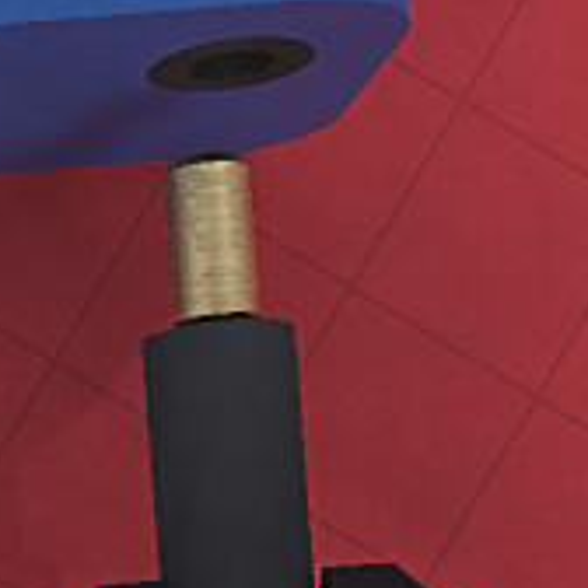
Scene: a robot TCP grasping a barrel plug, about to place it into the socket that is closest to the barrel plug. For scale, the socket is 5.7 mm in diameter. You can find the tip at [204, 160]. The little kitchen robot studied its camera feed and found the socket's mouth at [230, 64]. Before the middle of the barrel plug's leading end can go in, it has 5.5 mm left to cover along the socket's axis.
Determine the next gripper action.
Shift the barrel plug 2.1 mm right and 1.0 mm towards the camera. Then push it straight in.
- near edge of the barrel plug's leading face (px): [203, 153]
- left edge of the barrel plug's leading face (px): [173, 164]
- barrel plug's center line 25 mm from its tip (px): [234, 554]
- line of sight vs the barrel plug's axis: 76°
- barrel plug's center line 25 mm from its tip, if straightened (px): [234, 554]
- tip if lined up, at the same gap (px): [237, 152]
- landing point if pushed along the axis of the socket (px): [197, 73]
